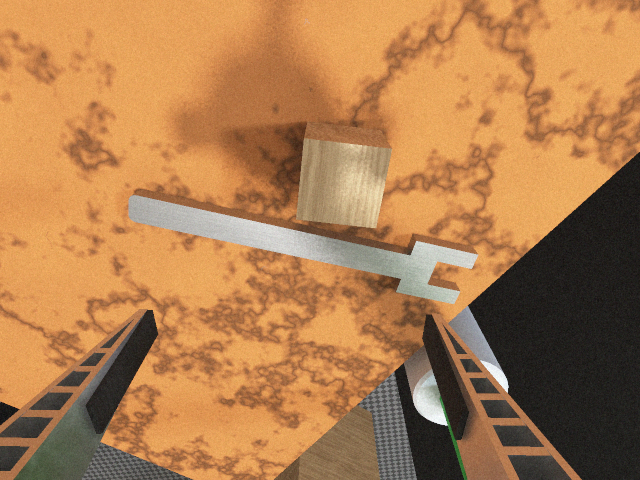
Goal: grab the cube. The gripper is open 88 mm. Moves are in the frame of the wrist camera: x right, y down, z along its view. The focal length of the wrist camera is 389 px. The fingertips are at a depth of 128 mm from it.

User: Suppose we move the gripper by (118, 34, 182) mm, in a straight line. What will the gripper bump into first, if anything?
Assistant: Nothing
